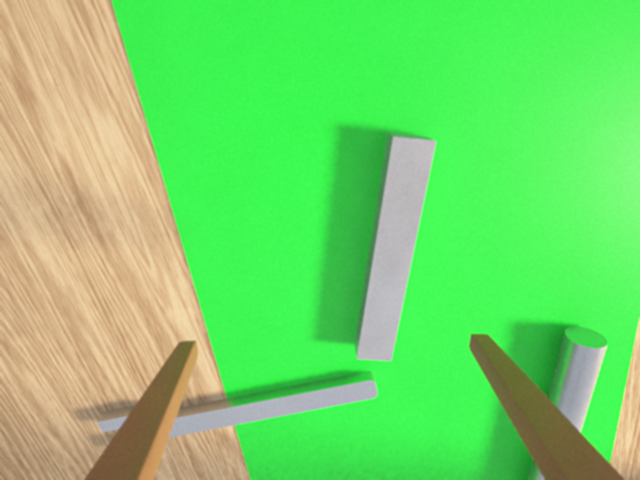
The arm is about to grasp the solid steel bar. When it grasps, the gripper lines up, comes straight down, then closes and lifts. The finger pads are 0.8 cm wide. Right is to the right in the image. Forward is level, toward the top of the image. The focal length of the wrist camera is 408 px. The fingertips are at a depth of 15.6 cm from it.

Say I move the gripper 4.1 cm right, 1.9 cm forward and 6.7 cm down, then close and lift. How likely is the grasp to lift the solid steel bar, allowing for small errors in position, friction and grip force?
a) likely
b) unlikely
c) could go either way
a
